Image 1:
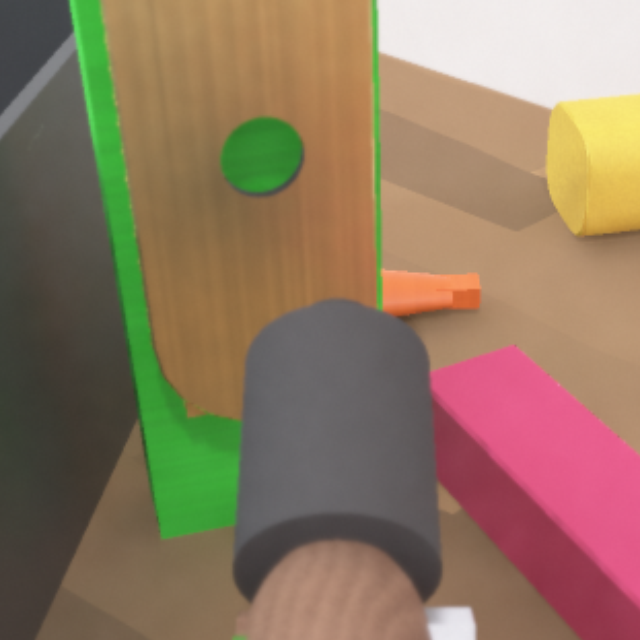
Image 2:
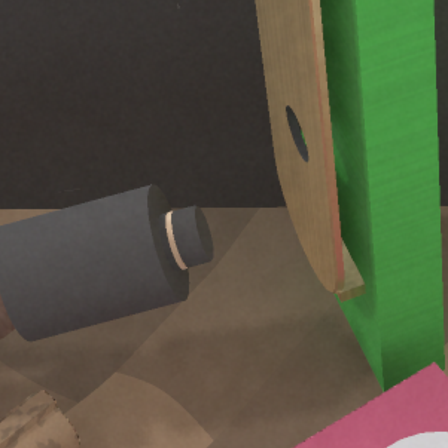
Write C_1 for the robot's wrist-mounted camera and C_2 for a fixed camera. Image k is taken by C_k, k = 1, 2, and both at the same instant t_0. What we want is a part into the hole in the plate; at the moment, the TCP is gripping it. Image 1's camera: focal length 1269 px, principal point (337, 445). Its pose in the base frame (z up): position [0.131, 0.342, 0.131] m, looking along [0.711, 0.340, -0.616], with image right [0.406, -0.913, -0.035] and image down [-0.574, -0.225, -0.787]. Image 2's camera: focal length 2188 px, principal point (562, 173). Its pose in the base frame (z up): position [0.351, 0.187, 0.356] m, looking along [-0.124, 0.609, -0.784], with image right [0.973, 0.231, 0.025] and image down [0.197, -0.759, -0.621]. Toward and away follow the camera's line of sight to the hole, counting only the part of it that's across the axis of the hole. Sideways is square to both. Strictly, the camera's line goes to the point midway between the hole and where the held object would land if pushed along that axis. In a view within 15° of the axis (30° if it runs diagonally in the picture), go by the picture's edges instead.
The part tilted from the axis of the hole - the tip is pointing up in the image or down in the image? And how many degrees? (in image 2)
down, 4 deg
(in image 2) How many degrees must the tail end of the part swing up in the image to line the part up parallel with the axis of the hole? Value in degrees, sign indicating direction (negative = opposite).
-4
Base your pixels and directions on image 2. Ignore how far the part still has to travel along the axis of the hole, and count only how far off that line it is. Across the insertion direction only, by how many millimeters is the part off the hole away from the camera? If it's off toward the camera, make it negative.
+8 mm
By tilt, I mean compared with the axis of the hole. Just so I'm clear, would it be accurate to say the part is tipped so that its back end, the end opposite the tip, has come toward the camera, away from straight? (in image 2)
No
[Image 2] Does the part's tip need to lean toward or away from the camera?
It needs to lean away from the camera.
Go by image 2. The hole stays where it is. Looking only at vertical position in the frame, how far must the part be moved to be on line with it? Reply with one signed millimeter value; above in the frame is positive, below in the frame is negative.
+11 mm
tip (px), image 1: (337, 328)
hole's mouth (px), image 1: (262, 157)
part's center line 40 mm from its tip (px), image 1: (337, 623)
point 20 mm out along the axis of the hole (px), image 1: (301, 233)
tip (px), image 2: (204, 233)
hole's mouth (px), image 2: (297, 133)
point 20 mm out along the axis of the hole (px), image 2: (187, 171)
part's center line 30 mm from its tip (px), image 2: (40, 277)
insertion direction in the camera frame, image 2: [0.90, -0.32, 0.29]
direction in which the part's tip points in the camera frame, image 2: [0.96, -0.26, -0.05]
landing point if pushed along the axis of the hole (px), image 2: (310, 196)
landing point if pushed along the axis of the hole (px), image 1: (298, 249)
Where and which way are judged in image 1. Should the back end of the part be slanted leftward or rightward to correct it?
It should be slanted rightward.
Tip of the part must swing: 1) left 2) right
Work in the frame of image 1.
1
